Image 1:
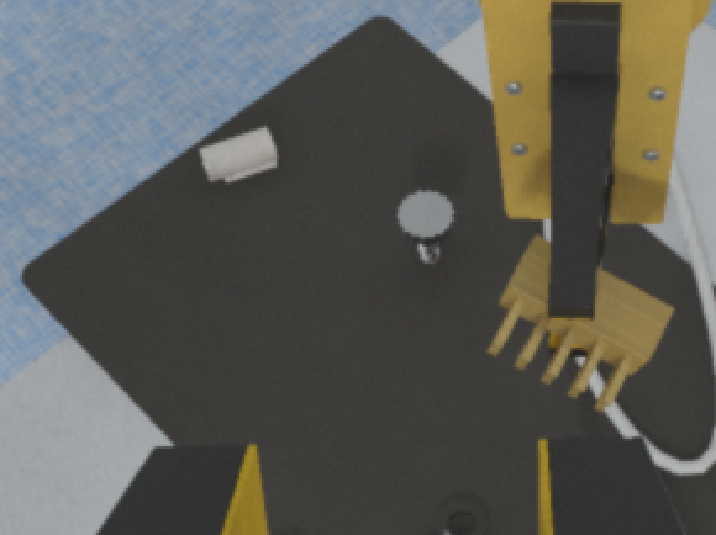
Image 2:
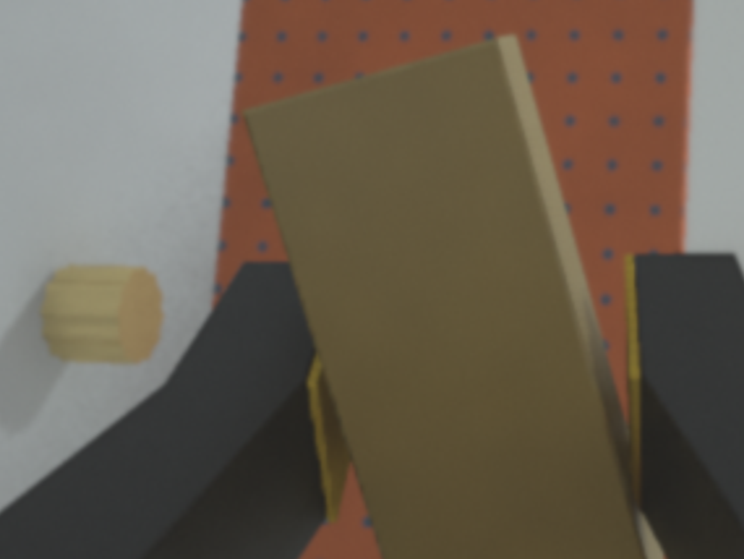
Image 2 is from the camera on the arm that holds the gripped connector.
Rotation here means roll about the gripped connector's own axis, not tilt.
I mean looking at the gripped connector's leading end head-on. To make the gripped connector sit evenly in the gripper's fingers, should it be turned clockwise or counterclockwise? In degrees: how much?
14° counterclockwise
